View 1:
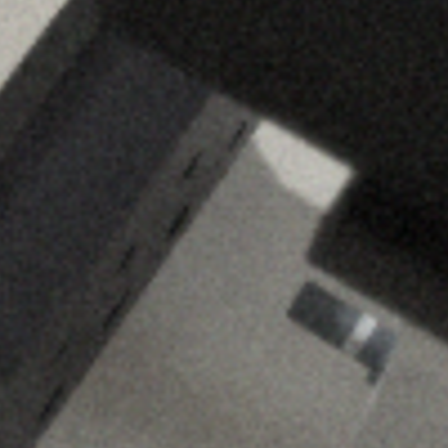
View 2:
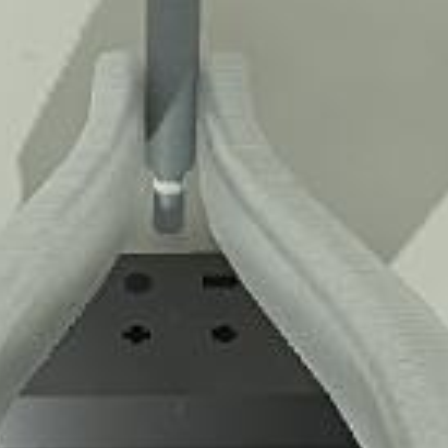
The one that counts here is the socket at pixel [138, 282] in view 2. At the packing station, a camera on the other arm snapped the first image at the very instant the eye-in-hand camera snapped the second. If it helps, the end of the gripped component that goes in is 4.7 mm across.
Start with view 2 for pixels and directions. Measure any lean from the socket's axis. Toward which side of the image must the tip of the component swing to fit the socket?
Right

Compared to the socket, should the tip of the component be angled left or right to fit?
Right.

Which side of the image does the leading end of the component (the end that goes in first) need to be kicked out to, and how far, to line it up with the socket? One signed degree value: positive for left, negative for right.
-2°

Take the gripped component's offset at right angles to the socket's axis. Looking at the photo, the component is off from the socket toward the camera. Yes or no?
Yes

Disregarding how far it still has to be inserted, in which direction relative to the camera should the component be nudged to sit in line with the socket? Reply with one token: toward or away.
away

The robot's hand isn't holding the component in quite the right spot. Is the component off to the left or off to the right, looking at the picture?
It's off to the right.

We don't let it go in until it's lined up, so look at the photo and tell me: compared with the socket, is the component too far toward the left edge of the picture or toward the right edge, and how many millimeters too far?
Toward the right edge, 4.9 mm

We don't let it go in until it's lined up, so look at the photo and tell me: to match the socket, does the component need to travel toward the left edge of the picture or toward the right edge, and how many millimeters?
Toward the left edge, 4.9 mm
